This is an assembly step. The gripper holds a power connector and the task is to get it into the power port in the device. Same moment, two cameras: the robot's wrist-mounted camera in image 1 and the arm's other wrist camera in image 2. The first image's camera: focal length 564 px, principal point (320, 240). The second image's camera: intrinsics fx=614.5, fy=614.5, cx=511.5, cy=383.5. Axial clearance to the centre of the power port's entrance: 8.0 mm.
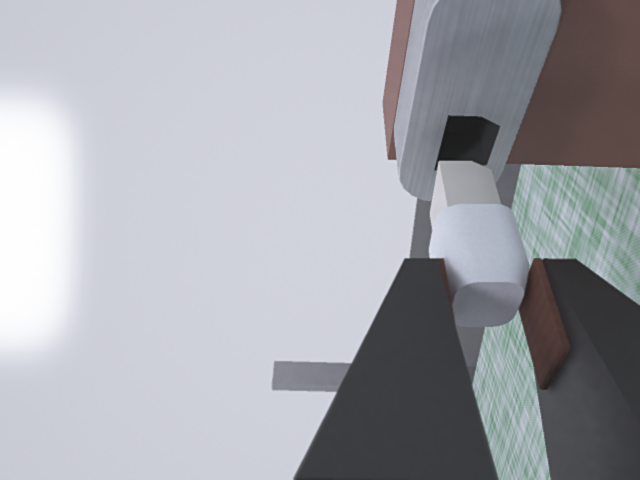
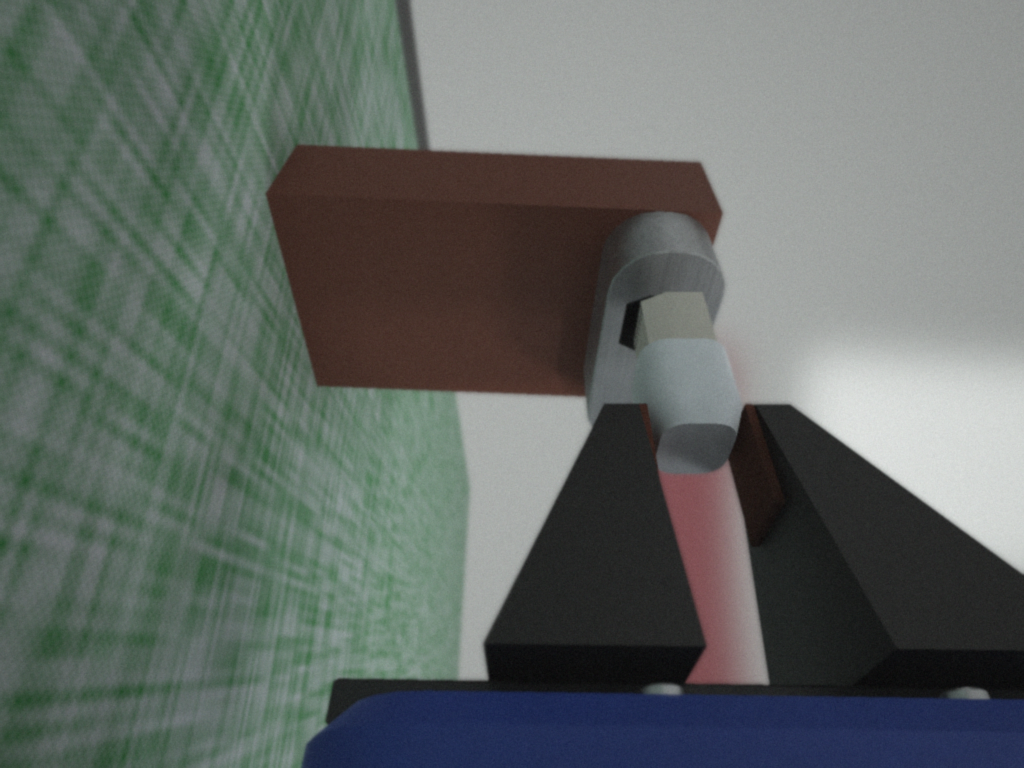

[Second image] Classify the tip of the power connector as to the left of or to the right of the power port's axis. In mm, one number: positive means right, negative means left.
4.0

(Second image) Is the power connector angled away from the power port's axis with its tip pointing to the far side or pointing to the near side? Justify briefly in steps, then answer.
Tip at (665, 321)
30 mm back along its center line: (687, 419)
If it were straight, that would be at (688, 415)
The difference has a component of 4.5 px to the far side
At about 3.23 px/mm, that's 4.5 / 3.23 = 1.4 mm
Its tail end leans asin(1.4 / 30) = 3° that way, so its tip points to the near side
=> Near side

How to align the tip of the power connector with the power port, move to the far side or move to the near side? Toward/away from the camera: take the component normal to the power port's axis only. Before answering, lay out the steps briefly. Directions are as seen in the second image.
The second image: tip at (665, 321), power port at (649, 325)
The first image: tip at (459, 187), power port at (467, 145)
Let g be the gap along the axis, d the offset away from the second image's camera, and s the offset to the right in the second image
s ≈ 4.0 mm
In the second image it looks 0.0 mm out along the axis: 0.65 g + 0.76 d - 0.01 s = 0.0
In the first image it looks 10.2 mm out along the axis: 0.67 g - 0.74 d - 0.02 s = 10.2
Solving: g = 7.9 mm, d = -6.7 mm
=> Far side

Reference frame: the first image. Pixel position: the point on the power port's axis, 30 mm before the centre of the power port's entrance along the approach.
(487, 233)

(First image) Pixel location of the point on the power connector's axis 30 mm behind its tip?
(479, 277)

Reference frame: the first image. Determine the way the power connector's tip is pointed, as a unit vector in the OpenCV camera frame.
[0.02, -0.74, 0.68]

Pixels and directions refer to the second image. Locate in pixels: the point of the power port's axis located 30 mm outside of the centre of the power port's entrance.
(667, 411)

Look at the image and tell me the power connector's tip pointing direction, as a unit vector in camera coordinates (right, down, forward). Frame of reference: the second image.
[0.02, -0.74, 0.68]

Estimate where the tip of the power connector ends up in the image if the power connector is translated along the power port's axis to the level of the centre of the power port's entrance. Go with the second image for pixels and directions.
(660, 301)

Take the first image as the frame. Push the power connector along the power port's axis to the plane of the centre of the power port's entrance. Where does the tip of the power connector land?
(455, 166)
